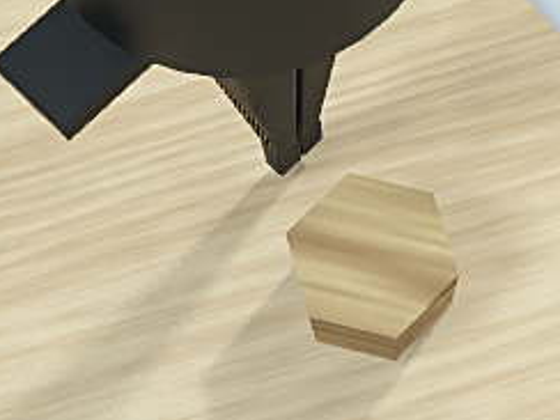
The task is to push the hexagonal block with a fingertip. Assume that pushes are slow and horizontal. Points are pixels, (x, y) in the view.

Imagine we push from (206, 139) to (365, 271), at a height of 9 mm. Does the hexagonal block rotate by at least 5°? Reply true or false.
false
